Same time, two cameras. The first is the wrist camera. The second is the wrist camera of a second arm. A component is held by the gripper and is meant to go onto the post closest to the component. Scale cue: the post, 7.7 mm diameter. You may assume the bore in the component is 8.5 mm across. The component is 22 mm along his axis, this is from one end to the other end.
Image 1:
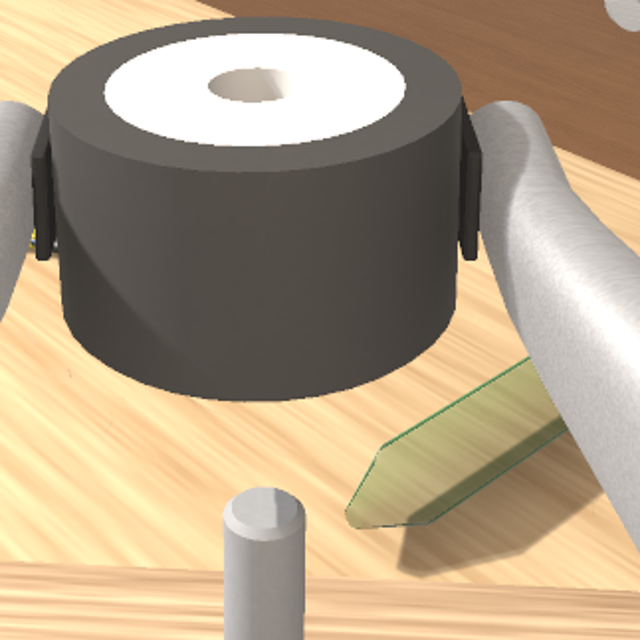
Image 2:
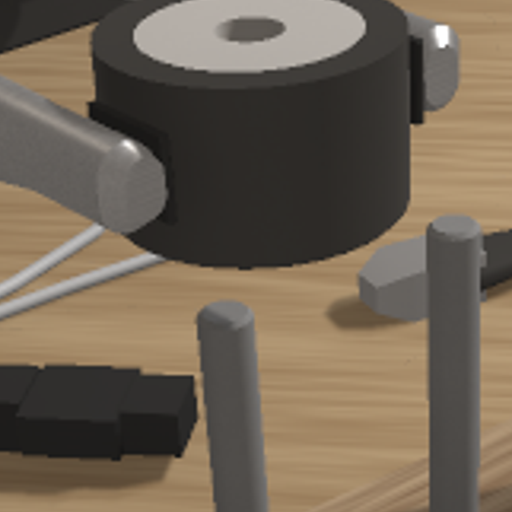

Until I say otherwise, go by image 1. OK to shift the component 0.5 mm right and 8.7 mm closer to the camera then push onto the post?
Yes. It's already straight, so go ahead.
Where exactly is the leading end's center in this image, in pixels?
x=259, y=295
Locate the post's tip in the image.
x=264, y=507
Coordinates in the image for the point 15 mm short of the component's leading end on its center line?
x=256, y=152
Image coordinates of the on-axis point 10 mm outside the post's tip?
x=264, y=415
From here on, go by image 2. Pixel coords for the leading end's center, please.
x=259, y=205
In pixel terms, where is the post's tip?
x=224, y=311
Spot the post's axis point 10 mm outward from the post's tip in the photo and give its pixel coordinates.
x=218, y=241
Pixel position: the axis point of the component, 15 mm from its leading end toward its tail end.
x=252, y=86
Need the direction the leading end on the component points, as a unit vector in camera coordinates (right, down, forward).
[0.03, 0.78, 0.63]
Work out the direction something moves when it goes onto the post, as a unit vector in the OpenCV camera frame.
[0.05, 0.77, 0.64]
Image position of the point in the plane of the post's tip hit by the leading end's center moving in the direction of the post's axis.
x=268, y=332
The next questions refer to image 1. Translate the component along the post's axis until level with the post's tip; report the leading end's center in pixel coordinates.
x=259, y=451
